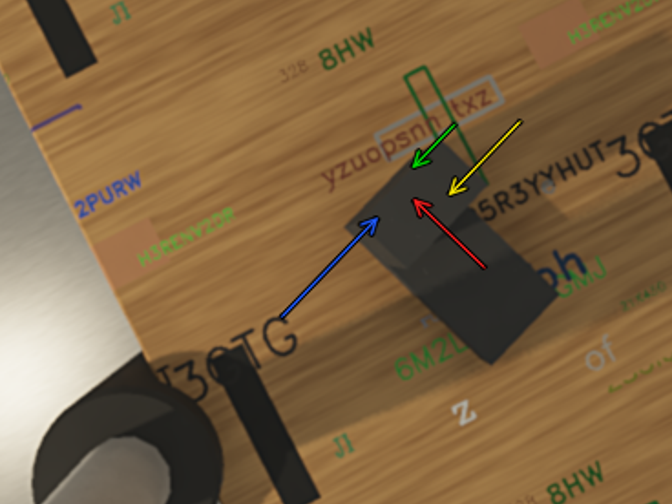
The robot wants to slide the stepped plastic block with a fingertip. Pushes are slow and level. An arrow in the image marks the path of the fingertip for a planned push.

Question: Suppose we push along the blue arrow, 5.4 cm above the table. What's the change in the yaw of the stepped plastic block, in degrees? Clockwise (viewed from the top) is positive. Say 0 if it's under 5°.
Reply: 12
